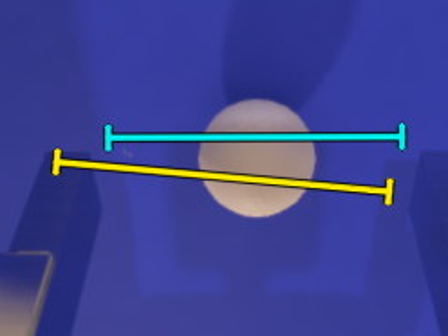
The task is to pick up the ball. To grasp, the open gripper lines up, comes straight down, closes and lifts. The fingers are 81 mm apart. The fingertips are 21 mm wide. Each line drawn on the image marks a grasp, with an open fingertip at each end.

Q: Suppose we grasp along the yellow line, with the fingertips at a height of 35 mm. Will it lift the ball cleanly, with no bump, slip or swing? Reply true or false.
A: false
